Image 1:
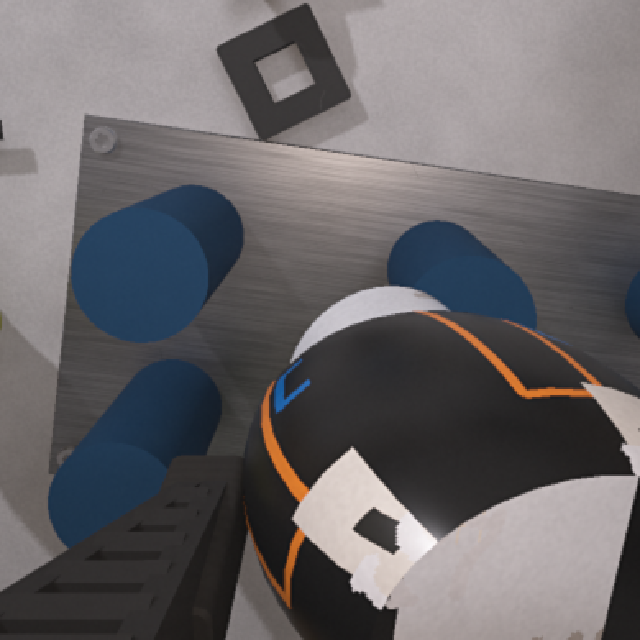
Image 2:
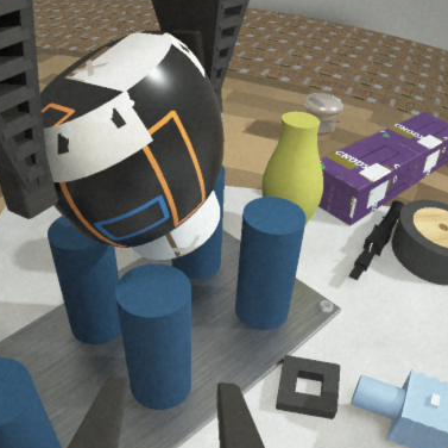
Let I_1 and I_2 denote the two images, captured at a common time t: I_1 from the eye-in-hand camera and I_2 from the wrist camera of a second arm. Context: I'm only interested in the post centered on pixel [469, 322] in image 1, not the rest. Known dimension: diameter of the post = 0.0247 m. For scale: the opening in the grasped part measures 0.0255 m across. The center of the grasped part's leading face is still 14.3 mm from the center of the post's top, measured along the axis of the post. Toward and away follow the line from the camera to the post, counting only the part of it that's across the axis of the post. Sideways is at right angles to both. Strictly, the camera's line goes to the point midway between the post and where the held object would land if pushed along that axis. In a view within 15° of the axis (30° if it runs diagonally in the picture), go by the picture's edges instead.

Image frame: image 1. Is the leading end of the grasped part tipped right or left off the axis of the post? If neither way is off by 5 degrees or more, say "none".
Left
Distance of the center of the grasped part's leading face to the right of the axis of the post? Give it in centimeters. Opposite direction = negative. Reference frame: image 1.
-1.80
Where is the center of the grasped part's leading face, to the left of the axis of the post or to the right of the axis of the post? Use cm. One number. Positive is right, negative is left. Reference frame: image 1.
-1.80
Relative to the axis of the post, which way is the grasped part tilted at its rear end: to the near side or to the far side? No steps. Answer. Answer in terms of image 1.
Far side
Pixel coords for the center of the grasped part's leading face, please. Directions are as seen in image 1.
(379, 376)
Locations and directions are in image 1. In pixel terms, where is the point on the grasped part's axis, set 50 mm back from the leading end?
(533, 566)
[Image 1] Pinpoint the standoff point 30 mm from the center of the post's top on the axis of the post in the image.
(500, 371)
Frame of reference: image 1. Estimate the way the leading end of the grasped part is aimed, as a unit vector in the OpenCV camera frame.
[-0.32, -0.26, 0.91]
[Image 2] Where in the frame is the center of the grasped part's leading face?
(173, 221)
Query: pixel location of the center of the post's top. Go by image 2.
(153, 289)
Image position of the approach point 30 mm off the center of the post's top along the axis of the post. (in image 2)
(147, 213)
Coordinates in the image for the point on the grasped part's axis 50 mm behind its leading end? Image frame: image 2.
(111, 98)
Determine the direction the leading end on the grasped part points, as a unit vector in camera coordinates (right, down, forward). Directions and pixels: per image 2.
[0.32, 0.54, 0.78]
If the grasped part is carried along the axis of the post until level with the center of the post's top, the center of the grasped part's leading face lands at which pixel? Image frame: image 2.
(174, 254)
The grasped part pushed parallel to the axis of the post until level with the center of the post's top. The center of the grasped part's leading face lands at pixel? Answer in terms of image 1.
(376, 352)
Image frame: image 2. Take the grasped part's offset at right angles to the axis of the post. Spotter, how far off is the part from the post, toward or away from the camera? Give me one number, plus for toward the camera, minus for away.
-16.3 mm
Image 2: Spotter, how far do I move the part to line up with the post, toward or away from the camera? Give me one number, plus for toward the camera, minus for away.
+16.3 mm
